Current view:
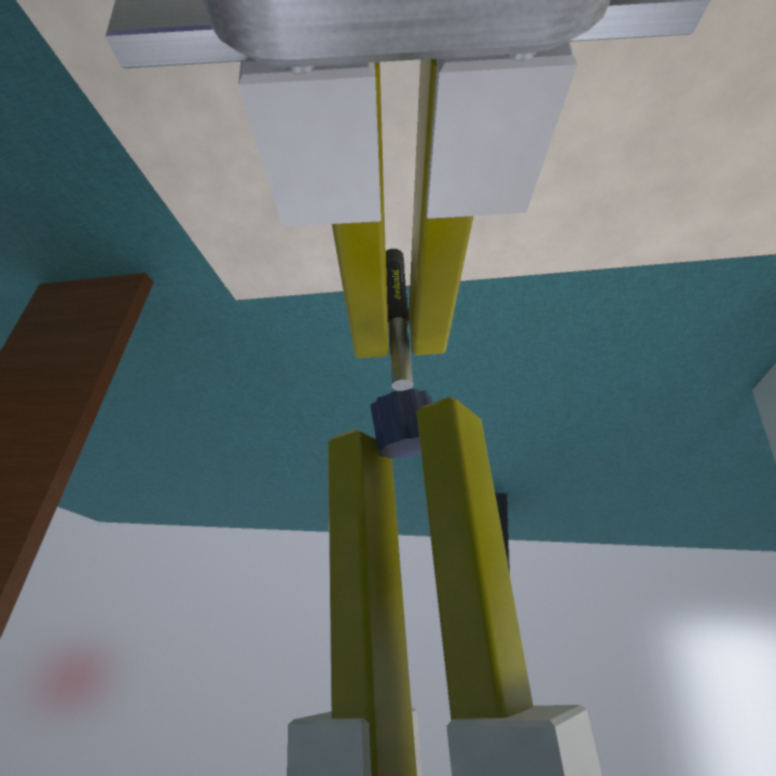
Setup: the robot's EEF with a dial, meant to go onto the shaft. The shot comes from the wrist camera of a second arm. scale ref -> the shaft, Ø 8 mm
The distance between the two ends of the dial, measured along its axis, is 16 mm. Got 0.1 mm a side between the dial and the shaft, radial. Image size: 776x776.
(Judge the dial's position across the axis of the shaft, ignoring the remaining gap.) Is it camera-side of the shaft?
Yes.
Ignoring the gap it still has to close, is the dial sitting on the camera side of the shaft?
Yes
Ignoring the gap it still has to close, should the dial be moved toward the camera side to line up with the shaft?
No
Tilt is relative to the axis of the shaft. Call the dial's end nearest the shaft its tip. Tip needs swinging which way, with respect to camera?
Away from the camera.
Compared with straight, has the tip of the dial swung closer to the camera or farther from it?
closer
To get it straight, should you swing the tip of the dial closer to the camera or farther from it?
farther
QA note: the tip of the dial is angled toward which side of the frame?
Left
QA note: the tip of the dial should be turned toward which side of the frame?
Right
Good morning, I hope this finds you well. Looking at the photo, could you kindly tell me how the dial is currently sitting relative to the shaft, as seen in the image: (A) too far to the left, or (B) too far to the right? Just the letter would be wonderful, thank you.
A
